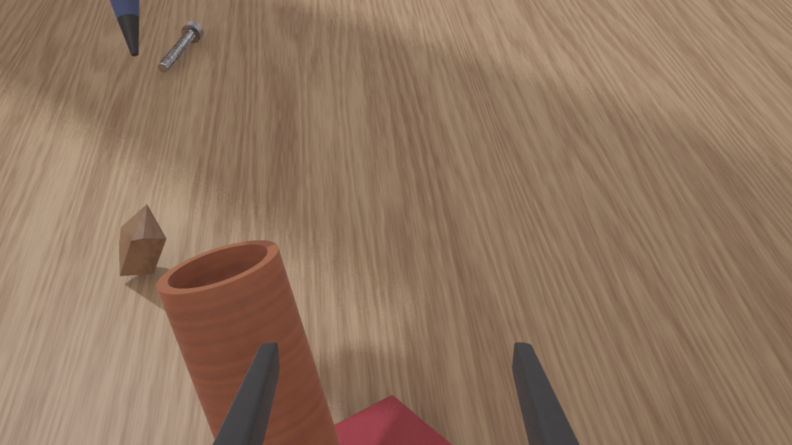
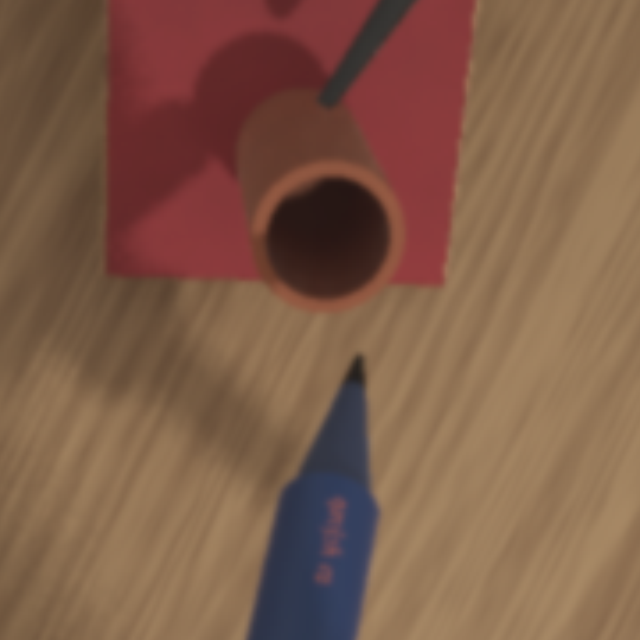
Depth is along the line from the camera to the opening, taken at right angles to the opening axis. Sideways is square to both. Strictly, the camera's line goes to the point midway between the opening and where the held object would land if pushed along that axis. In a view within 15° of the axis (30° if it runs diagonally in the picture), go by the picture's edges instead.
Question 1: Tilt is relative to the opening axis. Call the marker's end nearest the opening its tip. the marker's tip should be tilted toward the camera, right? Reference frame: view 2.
no
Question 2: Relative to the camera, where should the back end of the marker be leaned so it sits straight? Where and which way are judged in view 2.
Toward the camera
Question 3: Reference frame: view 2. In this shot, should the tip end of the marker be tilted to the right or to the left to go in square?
It should be tilted to the left.
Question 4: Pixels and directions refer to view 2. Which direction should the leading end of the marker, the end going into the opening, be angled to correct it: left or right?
left
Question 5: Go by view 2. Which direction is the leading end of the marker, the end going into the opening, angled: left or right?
right
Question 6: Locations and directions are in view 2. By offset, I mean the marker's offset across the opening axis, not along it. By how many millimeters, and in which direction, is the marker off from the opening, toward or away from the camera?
5.0 mm away from the camera
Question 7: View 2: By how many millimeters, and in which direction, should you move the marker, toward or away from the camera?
5.0 mm toward the camera
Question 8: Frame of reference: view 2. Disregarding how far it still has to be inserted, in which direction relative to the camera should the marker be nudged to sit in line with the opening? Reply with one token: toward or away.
toward
